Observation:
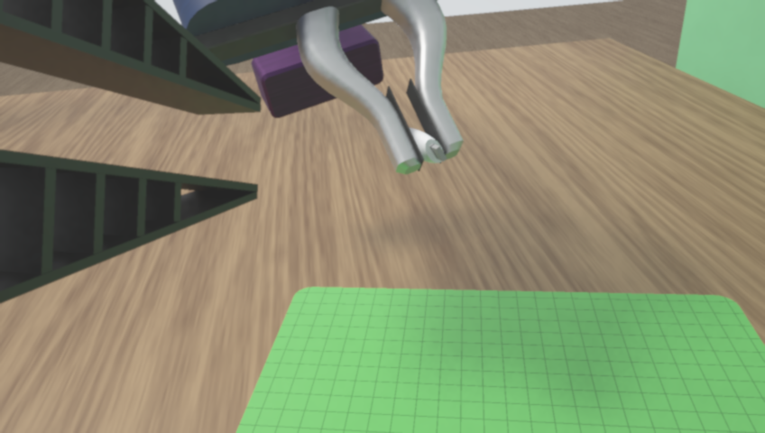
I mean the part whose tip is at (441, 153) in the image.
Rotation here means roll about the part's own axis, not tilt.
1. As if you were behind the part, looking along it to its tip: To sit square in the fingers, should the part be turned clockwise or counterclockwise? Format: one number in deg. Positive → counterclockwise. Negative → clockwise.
16
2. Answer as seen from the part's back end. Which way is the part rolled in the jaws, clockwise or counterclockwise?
clockwise
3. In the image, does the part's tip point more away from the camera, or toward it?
toward
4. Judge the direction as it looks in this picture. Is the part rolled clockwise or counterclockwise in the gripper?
counterclockwise
